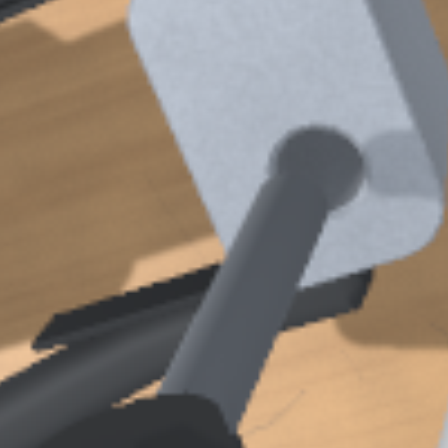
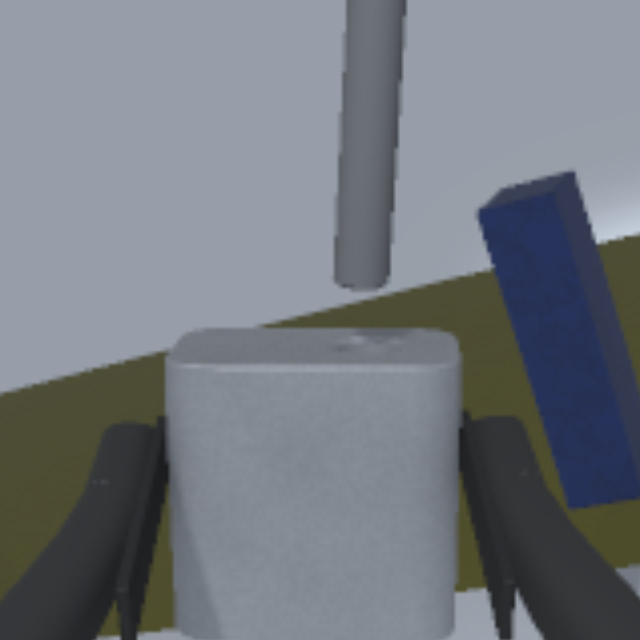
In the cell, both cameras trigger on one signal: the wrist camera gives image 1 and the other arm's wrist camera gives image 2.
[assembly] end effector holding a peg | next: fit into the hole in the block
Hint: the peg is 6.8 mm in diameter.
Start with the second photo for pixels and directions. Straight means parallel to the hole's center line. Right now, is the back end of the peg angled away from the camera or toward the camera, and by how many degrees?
Toward the camera, 8 degrees
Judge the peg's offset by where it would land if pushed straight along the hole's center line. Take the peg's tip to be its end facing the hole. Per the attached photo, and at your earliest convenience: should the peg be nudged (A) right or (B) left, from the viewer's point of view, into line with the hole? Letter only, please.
A
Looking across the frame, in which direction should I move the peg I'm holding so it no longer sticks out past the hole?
To the right.
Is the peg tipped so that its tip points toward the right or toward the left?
Its tip points toward the left.
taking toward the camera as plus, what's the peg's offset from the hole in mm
+1.3 mm
